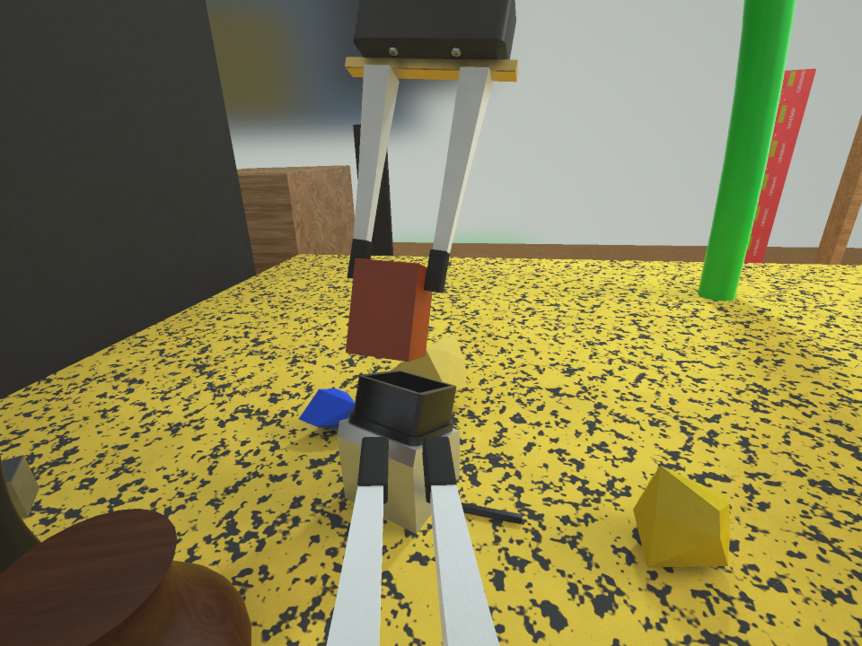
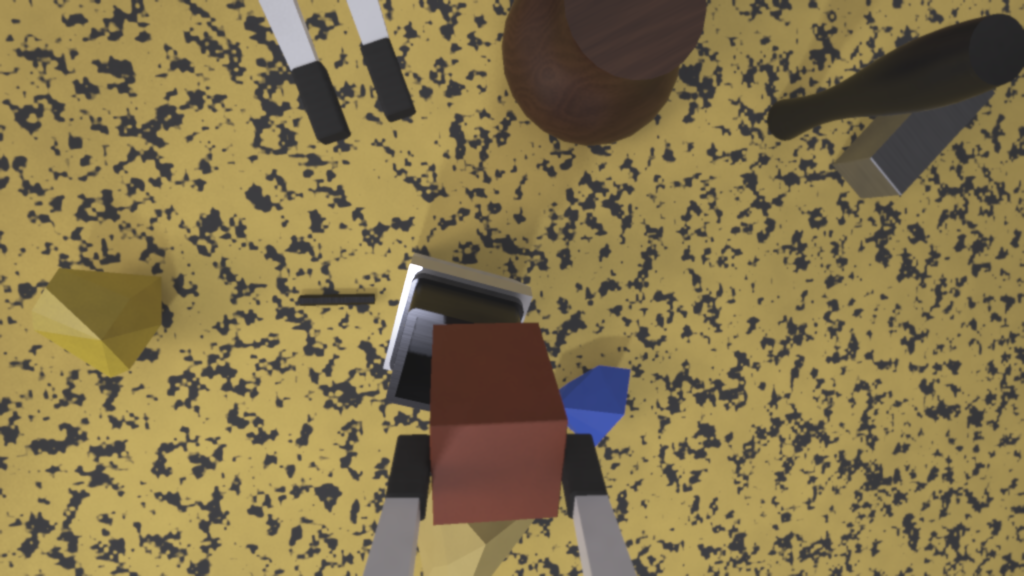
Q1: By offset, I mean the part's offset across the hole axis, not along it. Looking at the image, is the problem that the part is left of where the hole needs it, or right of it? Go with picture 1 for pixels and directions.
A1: It's left of it.
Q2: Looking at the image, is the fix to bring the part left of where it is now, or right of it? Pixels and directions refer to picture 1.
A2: The fix is to bring it right.
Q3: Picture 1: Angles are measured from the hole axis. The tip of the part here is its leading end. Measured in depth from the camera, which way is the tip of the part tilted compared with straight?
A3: Toward the camera
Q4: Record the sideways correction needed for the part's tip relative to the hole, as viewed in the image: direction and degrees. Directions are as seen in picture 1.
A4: Left, 3.1°
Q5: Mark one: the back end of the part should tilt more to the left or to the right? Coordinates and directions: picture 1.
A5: right
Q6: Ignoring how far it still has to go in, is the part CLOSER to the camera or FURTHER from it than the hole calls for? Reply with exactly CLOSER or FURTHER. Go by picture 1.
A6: CLOSER
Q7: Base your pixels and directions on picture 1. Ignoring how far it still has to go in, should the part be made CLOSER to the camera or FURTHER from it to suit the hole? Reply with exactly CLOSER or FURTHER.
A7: FURTHER
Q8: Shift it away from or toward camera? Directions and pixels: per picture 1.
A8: Away
